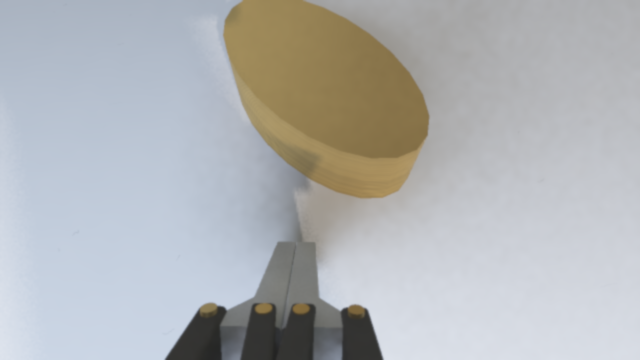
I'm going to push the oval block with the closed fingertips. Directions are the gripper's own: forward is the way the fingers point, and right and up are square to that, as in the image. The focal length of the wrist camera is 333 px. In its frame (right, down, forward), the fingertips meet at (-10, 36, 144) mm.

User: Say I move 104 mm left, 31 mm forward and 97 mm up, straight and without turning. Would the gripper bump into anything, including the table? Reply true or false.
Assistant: false
